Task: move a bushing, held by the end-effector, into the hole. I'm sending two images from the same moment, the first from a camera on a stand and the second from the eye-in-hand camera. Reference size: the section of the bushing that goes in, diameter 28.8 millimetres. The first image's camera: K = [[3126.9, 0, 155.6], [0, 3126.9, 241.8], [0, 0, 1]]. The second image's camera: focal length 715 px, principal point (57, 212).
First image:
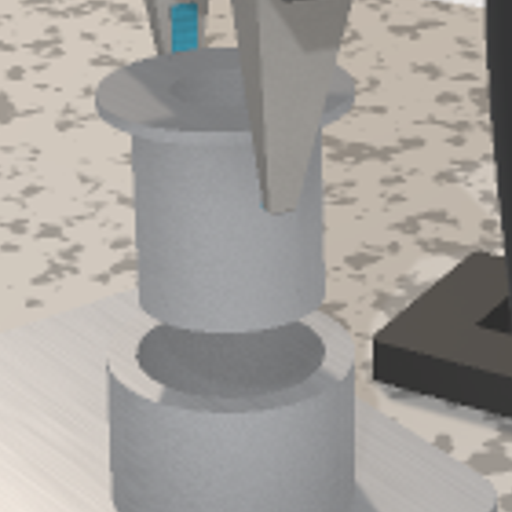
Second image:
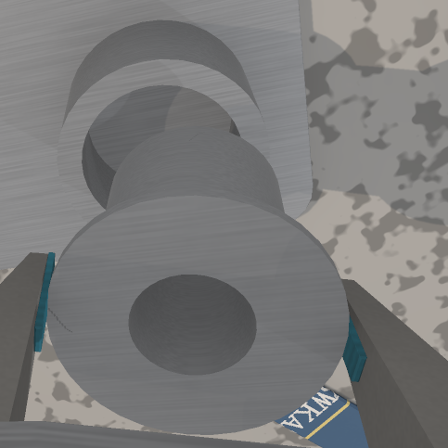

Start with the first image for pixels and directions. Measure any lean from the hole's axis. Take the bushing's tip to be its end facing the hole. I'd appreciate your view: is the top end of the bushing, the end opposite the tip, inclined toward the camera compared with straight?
No
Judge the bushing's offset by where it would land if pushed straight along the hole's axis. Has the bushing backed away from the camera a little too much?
No
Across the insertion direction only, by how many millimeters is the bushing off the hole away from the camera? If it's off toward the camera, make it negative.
-5 mm
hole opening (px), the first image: (230, 351)
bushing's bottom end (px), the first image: (231, 295)
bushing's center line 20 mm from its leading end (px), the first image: (227, 173)
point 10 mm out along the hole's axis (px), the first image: (229, 295)
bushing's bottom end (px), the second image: (193, 204)
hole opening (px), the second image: (161, 161)
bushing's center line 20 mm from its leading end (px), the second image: (192, 268)
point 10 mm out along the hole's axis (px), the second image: (163, 186)
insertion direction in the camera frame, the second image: [0.09, -0.50, 0.86]
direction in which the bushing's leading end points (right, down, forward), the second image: [0.17, -0.48, 0.86]
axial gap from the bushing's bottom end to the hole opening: 13 mm
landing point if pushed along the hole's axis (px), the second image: (188, 170)
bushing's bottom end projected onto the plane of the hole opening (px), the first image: (233, 368)
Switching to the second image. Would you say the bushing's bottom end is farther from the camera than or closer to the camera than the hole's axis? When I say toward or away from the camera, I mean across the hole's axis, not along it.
farther
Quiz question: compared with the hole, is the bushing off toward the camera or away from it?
Away from it
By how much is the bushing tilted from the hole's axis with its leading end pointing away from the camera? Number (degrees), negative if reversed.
1.5
